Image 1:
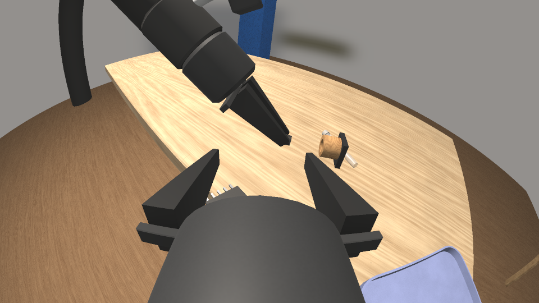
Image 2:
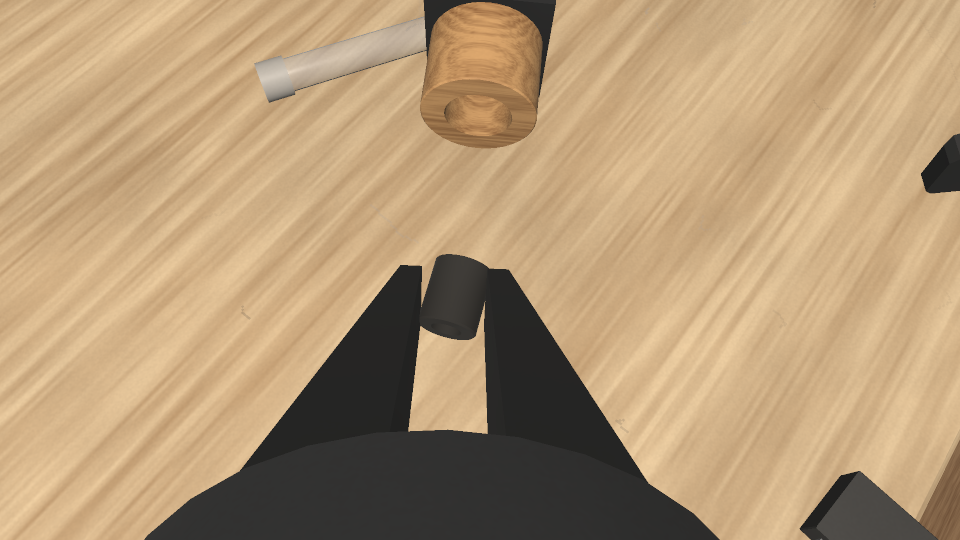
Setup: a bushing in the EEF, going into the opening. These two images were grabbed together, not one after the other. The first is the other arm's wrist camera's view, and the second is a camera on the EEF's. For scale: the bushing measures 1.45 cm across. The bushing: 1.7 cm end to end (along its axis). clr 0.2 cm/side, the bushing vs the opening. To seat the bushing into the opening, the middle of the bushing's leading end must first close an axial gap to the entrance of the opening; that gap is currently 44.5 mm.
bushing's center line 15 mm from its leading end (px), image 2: (447, 323)
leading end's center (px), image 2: (463, 267)

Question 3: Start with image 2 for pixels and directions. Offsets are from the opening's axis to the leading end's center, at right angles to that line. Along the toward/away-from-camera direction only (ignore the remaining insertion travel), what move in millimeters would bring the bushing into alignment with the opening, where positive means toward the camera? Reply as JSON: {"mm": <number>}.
{"mm": 1}

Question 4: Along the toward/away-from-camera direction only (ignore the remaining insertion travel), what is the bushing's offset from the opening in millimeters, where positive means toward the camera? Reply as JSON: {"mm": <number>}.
{"mm": -1}

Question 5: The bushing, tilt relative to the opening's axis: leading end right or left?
right

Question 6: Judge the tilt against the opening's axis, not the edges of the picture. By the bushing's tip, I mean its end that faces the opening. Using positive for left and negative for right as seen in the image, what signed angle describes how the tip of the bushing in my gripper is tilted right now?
-9°
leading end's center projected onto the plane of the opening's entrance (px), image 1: (321, 146)
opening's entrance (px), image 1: (321, 145)
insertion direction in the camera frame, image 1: [0.98, 0.18, -0.05]
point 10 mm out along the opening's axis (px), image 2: (474, 147)
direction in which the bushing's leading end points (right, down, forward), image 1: [0.95, 0.25, -0.18]
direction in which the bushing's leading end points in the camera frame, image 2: [0.25, -0.90, 0.37]
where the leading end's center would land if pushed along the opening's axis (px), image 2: (481, 118)
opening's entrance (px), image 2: (478, 116)
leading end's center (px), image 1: (290, 140)

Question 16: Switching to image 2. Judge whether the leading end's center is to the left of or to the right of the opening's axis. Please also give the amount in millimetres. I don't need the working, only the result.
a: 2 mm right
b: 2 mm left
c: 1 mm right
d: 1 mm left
c

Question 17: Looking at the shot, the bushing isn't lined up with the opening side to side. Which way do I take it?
Left
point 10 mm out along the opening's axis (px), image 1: (314, 144)

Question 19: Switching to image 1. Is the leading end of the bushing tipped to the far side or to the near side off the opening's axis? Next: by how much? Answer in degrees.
near side, 8°

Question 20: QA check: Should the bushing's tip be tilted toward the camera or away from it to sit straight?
The tip should be tilted 8° away from the camera.
